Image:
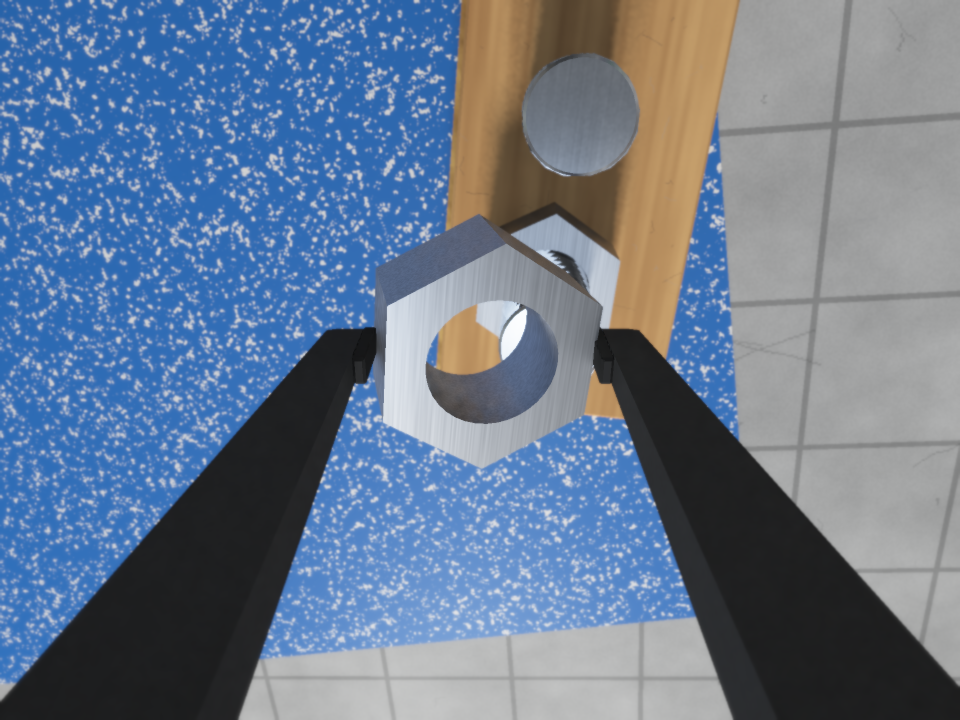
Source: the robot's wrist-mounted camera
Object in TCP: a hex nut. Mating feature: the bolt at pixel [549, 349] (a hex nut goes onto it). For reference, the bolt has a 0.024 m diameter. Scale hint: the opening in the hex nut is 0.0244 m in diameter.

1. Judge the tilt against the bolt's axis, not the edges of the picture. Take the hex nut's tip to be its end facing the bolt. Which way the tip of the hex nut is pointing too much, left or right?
It points too much to the left.

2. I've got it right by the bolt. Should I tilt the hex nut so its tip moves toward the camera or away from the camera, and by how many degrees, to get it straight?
Tip away from the camera, 3°

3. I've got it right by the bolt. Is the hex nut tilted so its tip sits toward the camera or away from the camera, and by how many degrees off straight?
Tip toward the camera, 3°

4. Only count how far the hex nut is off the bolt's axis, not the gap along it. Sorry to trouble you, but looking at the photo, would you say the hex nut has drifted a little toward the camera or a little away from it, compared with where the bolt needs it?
toward

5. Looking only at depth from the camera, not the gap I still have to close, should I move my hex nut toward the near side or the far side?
Toward the far side.

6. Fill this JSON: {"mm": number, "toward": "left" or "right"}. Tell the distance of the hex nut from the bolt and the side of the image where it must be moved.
{"mm": 17.7, "toward": "right"}

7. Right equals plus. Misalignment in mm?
-17.7 mm

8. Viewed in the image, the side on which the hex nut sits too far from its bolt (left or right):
Left
